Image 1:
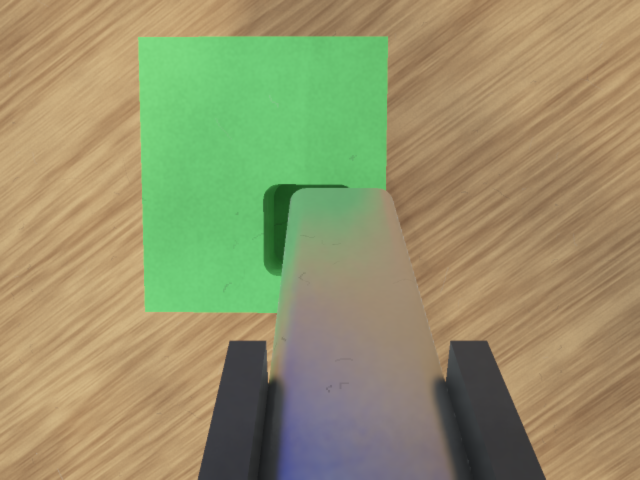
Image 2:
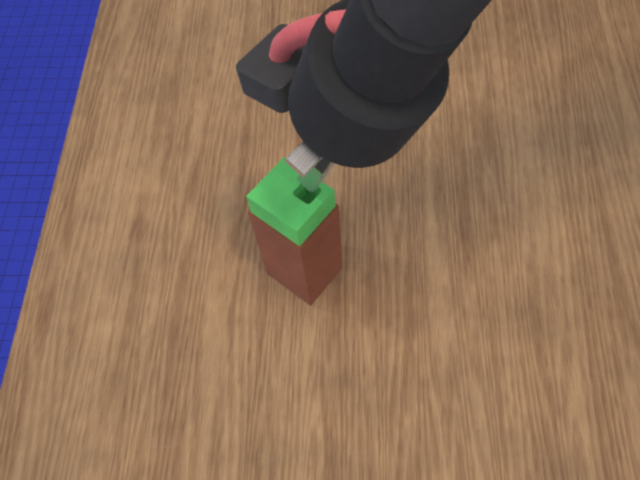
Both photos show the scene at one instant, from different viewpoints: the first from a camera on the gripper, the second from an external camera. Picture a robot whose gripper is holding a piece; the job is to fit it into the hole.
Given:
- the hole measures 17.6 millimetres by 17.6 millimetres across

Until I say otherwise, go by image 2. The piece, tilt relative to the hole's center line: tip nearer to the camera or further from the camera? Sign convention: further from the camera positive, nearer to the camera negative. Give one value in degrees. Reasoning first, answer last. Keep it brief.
Tip at [310, 178]
10 mm back along its center line: [313, 174]
If it were straight, that would be at [309, 171]
The difference has a component of 2.6 px nearer to the camera
At about 1.11 px/mm, that's 2.6 / 1.11 = 2.3 mm
Its tail end leans asin(2.3 / 10) = 13° that way, so its tip points further from the camera
=> 13
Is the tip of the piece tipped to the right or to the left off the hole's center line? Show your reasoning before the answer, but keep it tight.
Tip at [310, 178]
10 mm back along its center line: [313, 174]
If it were straight, that would be at [309, 171]
The difference has a component of 3.4 px to the right
At about 1.32 px/mm, that's 3.4 / 1.32 = 2.6 mm
Its tail end leans asin(2.6 / 10) = 15° that way, so its tip points to the left
=> Left
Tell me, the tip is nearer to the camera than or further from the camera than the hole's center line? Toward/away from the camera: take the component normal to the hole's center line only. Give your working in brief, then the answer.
Tip at [310, 178], hole at [307, 191]
Gap along the axis ≈ 11.7 mm
Pushed straight in, it lands at [311, 186]
Its miss has a component of 4.5 px further from the camera
Scale that way ≈ 1.08 px/mm
Offset = 4.5 / 1.08 = 4.2 mm
=> Further
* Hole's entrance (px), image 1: [309, 230]
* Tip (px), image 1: [340, 235]
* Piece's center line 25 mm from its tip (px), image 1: [346, 314]
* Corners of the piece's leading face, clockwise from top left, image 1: [289, 188], [393, 188], [388, 279], [291, 279]
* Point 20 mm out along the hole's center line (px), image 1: [304, 240]
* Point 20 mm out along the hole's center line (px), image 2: [305, 178]
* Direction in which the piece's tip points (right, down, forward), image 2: [-0.23, 0.26, 0.94]
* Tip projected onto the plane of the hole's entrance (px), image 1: [340, 230]
